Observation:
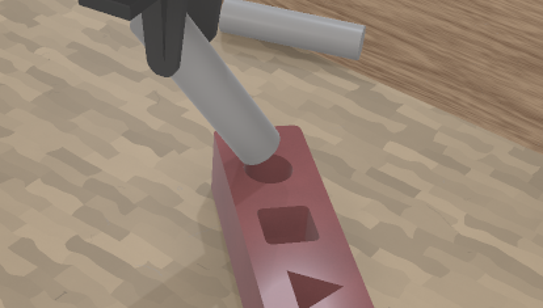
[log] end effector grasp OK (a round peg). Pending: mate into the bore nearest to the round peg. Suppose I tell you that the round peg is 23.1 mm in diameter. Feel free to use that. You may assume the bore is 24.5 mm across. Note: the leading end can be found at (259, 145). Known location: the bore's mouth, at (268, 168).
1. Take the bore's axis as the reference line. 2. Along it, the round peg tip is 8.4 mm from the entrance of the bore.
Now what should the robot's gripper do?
Swing the round peg's back end 31.3° right and 15.4° to the far side, pivoting on its leading end. Move the round peg 6 mm right and 6 mm to the near side. Then guide it straight in.
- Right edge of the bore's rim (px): (292, 170)
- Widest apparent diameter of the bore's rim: 49 px
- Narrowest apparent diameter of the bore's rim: 30 px
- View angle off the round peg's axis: 48.6°
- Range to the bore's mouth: 46.4 cm
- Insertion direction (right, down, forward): [-0.10, 0.76, 0.64]
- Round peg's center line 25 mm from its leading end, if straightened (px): (262, 103)
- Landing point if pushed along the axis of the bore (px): (257, 159)
